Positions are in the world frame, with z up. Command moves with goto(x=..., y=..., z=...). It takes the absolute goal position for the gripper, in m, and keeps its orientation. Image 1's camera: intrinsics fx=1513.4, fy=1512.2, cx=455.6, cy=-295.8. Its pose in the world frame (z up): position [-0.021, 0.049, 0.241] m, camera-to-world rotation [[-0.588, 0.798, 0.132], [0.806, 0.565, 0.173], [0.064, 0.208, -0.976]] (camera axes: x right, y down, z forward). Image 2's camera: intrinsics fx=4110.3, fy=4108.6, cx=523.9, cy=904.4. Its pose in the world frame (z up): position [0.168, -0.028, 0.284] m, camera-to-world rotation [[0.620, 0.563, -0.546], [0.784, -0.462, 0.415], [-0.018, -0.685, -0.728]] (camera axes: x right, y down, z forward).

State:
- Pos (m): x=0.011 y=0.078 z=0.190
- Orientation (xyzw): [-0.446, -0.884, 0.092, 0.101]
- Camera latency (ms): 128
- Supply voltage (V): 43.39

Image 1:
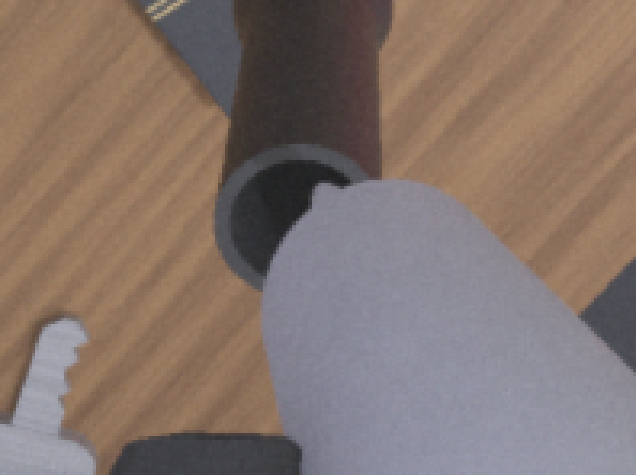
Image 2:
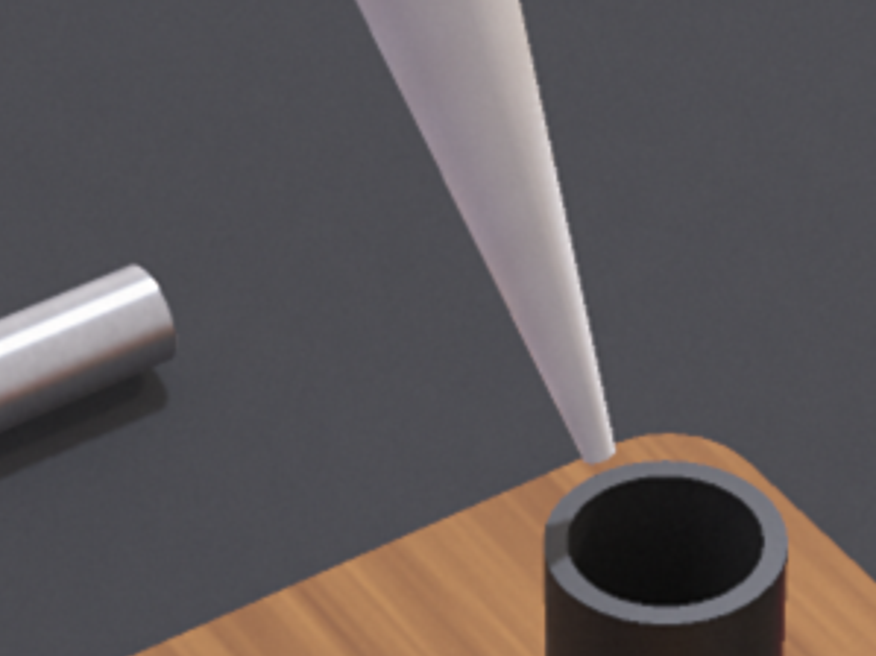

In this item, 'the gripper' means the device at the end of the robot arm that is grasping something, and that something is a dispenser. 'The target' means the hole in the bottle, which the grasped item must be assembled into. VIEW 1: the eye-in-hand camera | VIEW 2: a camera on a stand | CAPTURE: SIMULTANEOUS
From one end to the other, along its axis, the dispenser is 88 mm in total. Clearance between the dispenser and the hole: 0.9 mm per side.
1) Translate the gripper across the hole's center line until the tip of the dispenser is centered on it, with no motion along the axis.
goto(x=0.016, y=0.079, z=0.190)
